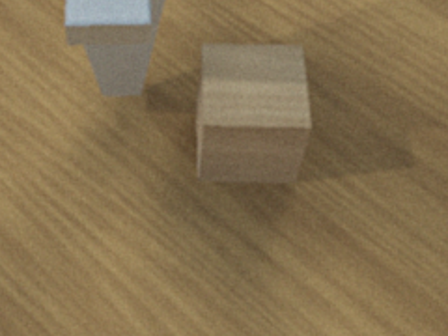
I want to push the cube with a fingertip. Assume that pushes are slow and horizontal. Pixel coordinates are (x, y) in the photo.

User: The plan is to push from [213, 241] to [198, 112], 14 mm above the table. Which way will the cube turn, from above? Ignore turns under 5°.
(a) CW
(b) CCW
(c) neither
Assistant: a
